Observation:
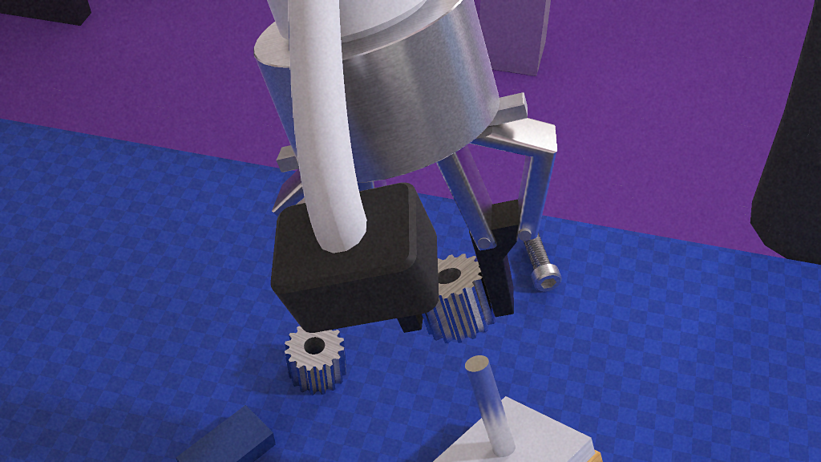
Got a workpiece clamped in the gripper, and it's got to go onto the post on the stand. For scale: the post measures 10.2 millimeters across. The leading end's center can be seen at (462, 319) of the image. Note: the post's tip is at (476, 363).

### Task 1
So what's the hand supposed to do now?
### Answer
It's lined up and straight, so push it straight on.
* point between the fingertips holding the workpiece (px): (458, 309)
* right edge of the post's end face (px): (488, 359)
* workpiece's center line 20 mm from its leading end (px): (449, 279)
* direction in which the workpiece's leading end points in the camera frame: [0.28, 0.83, 0.49]
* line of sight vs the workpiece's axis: 54.6°

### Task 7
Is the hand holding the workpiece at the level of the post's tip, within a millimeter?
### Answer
no
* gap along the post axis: 23.1 mm
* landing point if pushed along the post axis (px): (476, 363)
